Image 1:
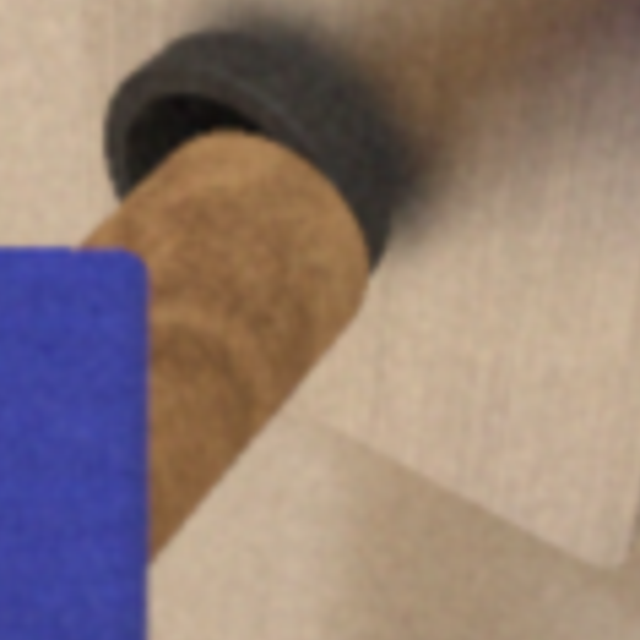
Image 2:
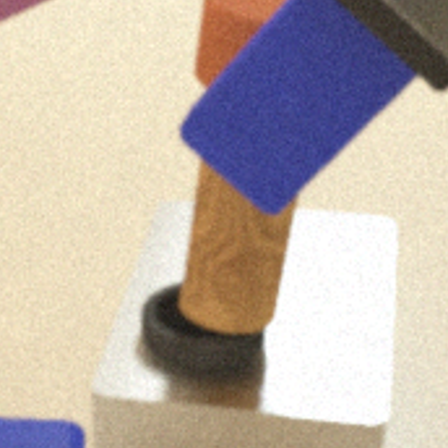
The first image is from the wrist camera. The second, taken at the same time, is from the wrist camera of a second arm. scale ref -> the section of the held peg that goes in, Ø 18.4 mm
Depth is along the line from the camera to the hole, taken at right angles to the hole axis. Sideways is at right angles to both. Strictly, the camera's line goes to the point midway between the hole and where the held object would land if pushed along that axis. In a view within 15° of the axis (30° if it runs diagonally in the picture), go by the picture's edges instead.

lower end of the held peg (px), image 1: (259, 242)
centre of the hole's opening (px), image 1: (222, 201)
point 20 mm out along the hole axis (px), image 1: (54, 352)
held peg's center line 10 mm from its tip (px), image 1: (191, 313)
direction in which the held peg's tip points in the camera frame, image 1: [0.48, -0.43, 0.77]
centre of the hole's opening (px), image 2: (204, 310)
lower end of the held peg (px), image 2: (228, 308)
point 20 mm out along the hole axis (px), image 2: (207, 215)
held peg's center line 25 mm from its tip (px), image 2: (248, 184)
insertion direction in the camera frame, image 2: [-0.01, 0.83, 0.56]
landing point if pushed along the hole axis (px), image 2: (227, 314)
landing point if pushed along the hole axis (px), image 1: (269, 232)

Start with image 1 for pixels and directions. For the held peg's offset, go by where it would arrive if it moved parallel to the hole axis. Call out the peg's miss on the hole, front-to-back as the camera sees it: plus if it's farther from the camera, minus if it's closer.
-2 mm

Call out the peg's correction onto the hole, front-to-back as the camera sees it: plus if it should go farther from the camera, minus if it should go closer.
+2 mm

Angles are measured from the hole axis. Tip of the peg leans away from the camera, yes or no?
Yes

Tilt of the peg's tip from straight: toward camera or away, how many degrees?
Away, 7°

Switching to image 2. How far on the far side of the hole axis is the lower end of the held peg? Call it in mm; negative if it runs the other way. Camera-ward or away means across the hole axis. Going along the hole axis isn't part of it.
-1

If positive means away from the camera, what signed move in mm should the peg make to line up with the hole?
+1 mm
